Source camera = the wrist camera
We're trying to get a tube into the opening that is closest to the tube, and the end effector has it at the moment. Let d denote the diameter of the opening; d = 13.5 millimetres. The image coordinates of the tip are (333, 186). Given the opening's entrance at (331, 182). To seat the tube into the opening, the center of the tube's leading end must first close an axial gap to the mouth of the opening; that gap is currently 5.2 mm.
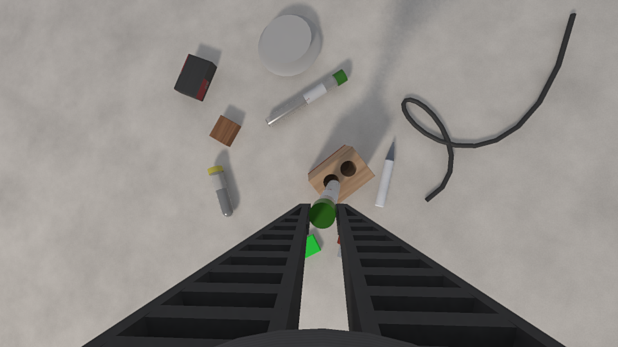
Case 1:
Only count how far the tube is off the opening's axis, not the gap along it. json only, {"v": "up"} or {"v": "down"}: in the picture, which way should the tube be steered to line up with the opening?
{"v": "up"}
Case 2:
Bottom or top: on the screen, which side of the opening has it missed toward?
bottom
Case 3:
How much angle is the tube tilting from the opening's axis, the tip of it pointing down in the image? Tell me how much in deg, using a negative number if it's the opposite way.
1
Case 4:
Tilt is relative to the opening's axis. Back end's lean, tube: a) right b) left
b
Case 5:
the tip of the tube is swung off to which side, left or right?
right
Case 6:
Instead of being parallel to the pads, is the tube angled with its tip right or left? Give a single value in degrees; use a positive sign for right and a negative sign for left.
6
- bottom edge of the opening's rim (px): (331, 190)
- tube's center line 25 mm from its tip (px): (331, 191)
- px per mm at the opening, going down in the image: 1.2
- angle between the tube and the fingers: 11°
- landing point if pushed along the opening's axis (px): (333, 185)
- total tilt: 9°
